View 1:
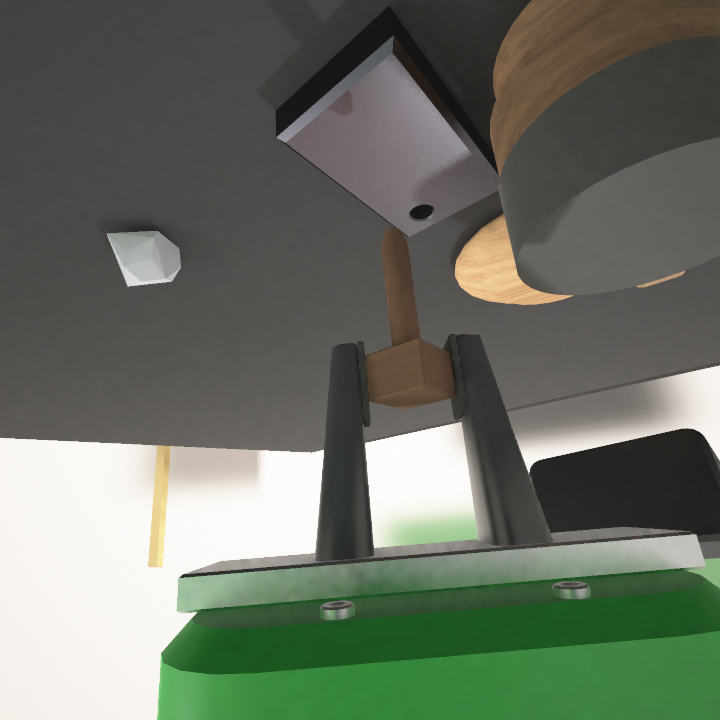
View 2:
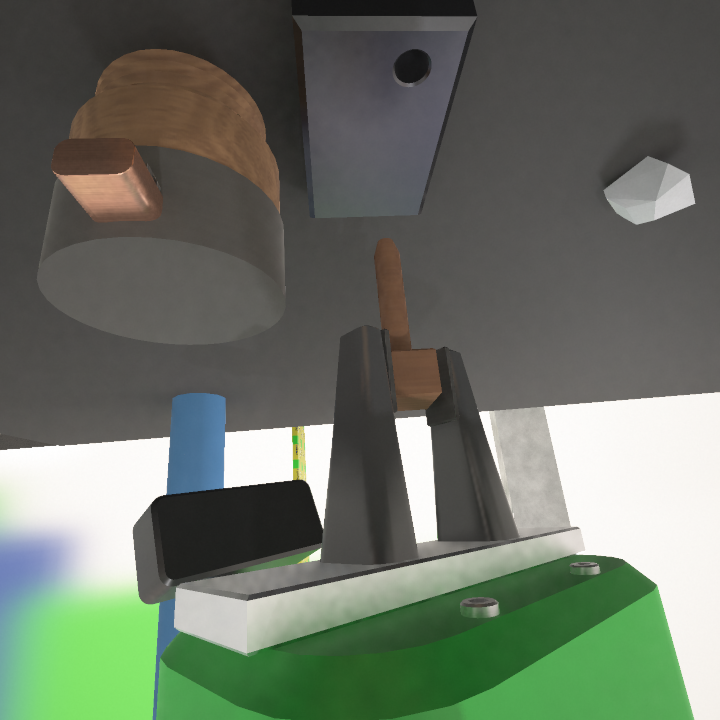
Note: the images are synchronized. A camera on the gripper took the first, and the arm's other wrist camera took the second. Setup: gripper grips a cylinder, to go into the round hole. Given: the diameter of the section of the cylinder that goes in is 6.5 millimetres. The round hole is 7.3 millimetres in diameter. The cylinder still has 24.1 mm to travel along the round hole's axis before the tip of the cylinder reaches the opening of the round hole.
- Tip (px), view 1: [392, 232]
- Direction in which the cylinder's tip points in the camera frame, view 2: [-0.08, -0.94, 0.33]
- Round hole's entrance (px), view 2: [411, 68]
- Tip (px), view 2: [385, 242]
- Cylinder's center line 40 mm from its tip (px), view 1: [412, 389]
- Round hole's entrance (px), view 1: [422, 213]
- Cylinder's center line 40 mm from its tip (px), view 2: [402, 394]
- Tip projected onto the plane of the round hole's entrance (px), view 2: [376, 167]
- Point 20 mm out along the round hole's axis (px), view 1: [430, 267]
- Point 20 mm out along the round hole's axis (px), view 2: [423, 141]

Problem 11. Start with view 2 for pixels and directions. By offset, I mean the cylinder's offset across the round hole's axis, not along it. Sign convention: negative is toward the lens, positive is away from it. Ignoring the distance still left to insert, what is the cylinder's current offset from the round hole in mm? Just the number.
25.7
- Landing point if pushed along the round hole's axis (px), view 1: [383, 156]

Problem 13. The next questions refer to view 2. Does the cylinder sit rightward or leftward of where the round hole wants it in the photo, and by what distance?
Leftward, 11.5 mm

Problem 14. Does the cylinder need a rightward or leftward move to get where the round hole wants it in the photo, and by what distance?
Rightward, 11.5 mm

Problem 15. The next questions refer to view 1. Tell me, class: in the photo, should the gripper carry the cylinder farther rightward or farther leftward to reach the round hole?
It should carry it farther rightward.

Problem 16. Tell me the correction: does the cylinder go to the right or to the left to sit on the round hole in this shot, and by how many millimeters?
To the right, 8.7 millimeters

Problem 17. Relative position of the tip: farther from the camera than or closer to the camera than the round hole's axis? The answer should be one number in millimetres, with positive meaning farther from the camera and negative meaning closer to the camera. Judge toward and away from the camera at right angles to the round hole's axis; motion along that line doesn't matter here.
-26.8

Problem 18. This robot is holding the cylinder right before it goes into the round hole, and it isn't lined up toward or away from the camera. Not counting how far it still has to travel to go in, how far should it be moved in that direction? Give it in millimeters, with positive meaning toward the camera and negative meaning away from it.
-26.8 mm
